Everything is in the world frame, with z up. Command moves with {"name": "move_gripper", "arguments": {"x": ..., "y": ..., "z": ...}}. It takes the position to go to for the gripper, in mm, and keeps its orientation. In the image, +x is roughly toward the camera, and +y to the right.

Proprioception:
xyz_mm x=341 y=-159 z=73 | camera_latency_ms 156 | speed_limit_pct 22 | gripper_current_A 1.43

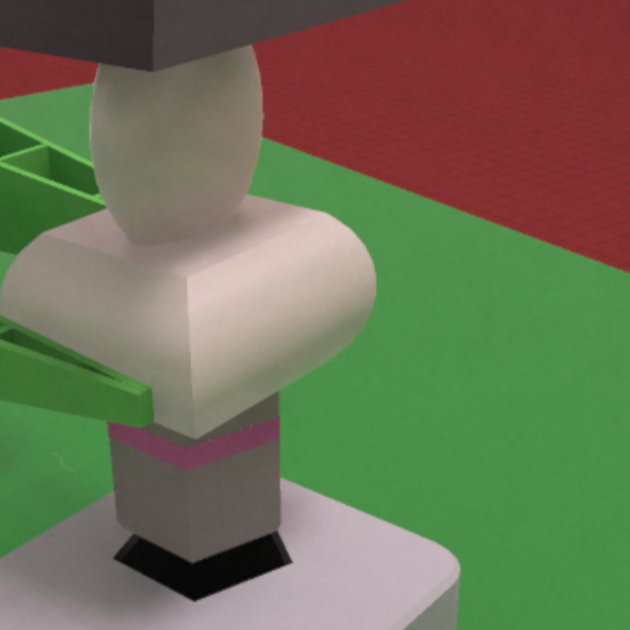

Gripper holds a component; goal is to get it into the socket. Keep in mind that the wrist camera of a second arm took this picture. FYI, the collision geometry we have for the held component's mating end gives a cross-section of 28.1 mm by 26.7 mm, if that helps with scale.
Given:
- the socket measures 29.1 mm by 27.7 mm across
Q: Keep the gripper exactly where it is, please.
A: {"name": "move_gripper", "arguments": {"x": 341, "y": -159, "z": 73}}
